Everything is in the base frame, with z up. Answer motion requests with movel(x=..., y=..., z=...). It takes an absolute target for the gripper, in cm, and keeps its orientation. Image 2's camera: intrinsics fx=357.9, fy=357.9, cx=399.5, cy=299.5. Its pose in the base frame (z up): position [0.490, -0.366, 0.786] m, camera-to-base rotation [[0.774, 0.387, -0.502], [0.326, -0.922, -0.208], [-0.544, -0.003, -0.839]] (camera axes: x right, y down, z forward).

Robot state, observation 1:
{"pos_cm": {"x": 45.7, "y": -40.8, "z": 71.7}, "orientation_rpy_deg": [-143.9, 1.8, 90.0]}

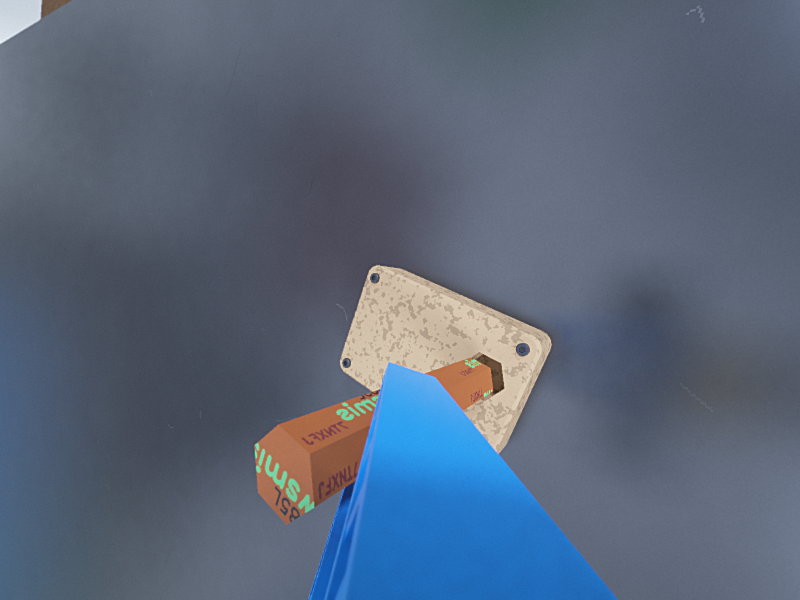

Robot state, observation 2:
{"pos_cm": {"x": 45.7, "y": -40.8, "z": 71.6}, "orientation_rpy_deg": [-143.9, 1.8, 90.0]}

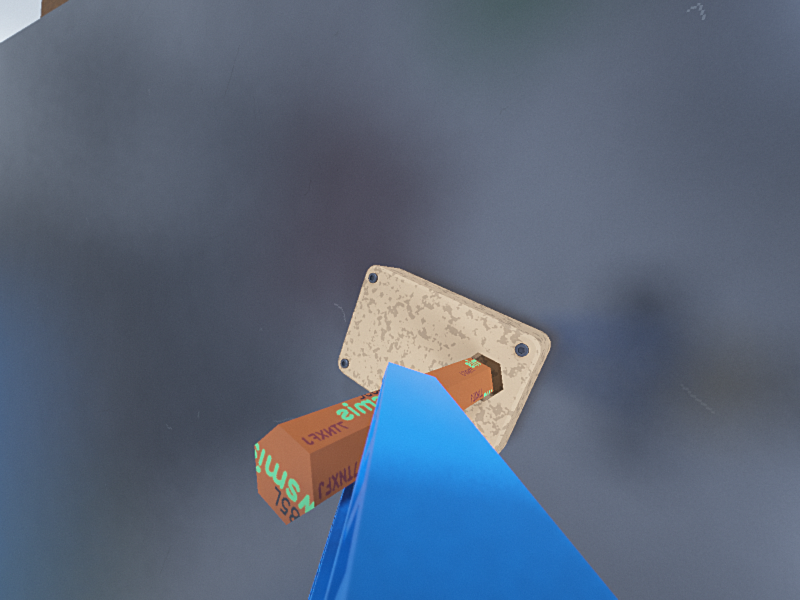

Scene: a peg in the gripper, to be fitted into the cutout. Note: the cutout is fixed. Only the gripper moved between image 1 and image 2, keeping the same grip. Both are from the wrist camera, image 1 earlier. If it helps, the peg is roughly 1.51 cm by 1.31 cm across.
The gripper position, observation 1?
{"x": 45.7, "y": -40.8, "z": 71.7}

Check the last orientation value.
[-143.9, 1.8, 90.0]

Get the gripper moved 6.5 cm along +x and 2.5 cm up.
movel(x=52.2, y=-40.8, z=74.1)
